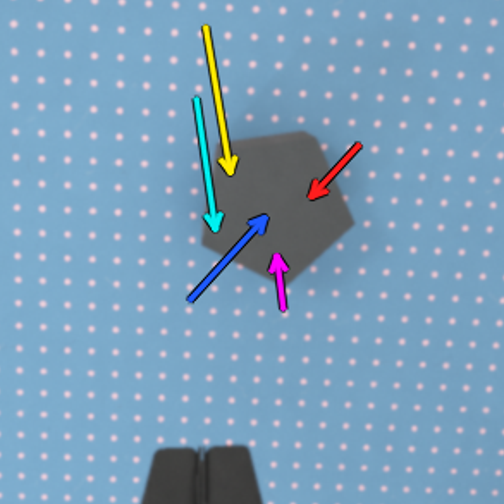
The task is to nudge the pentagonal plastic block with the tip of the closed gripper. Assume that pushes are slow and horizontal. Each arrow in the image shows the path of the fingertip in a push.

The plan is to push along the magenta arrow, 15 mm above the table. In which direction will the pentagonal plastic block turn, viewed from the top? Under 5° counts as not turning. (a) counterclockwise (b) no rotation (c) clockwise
b
